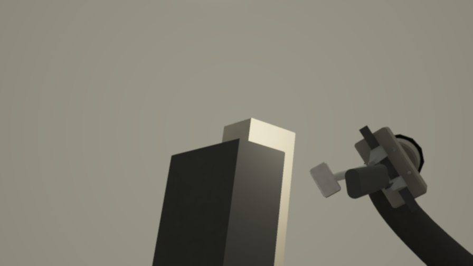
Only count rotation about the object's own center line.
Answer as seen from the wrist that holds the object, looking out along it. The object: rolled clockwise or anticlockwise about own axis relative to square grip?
anticlockwise
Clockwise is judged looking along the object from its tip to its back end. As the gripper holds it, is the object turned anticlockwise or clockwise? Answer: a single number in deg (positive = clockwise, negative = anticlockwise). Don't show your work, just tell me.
+22
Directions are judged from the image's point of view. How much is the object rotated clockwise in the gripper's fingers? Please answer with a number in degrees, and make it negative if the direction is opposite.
+22
